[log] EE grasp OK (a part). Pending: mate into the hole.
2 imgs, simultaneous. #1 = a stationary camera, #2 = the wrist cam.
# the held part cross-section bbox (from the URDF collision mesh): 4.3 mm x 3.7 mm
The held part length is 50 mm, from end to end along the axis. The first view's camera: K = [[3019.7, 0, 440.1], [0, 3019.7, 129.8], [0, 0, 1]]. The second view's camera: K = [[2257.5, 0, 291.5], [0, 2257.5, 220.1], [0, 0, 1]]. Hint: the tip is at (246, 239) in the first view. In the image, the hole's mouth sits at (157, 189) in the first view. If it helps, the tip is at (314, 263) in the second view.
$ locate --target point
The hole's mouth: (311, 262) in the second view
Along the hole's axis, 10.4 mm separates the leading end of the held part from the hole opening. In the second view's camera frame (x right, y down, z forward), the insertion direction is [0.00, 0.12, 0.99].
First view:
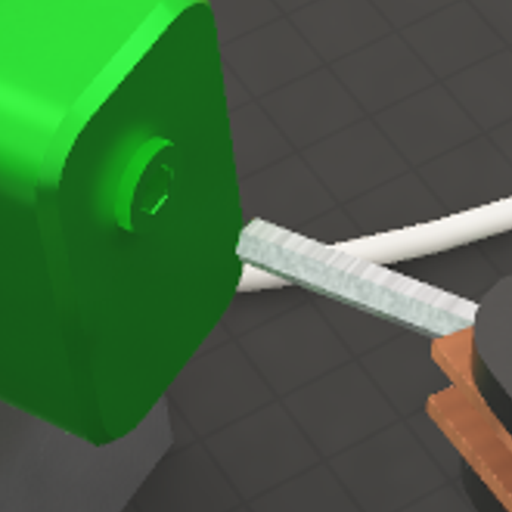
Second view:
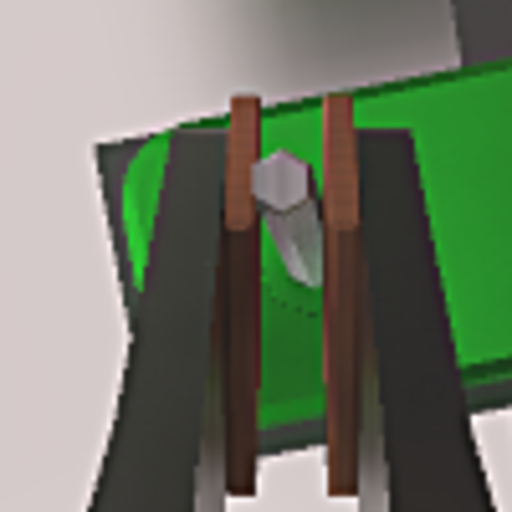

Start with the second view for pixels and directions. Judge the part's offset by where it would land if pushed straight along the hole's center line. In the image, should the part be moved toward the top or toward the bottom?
Top
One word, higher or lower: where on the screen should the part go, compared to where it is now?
higher
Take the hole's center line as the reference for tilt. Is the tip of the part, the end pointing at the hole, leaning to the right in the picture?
Yes
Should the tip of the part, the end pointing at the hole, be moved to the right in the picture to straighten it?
No
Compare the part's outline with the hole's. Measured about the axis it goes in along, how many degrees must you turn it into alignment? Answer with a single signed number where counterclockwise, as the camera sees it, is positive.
+11.5 degrees
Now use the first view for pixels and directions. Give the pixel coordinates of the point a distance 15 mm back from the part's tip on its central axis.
(390, 296)
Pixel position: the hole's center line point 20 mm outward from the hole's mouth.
(345, 270)
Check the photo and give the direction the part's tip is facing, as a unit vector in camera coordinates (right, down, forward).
[-0.87, -0.32, 0.39]
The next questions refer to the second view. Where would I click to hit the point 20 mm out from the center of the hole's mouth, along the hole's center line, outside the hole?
(313, 235)
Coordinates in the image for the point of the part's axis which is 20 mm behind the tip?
(303, 236)
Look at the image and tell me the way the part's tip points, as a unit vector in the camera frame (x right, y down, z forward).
[0.05, 0.12, 0.99]
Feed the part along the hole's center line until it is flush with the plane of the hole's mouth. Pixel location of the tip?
(313, 275)
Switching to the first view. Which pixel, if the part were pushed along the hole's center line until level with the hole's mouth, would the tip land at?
(150, 197)
